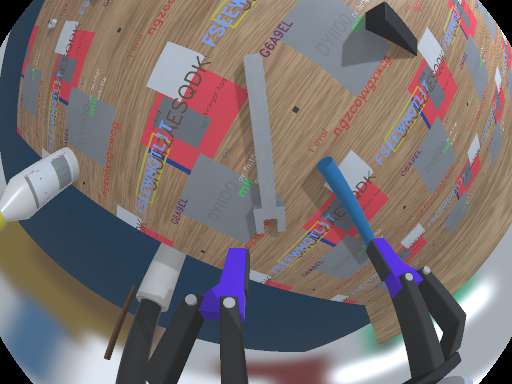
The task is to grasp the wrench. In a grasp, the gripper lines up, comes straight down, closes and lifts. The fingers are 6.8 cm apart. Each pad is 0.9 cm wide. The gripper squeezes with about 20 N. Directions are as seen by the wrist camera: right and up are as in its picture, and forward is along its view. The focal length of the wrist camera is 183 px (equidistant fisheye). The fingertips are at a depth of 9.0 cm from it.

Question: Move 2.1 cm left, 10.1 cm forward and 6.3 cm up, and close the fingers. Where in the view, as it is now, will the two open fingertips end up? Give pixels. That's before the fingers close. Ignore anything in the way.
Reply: (232, 162) and (296, 162)

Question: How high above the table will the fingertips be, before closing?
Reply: 0.4 cm

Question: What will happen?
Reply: It's held firmly, and lifts cleanly.

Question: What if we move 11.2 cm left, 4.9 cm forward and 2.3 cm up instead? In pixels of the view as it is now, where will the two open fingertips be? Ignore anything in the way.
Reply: (129, 201) and (195, 201)

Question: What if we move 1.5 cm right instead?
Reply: (279, 253) and (386, 242)

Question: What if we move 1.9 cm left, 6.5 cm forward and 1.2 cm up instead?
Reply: (230, 215) and (309, 213)

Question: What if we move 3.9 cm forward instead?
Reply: (251, 236) and (340, 232)
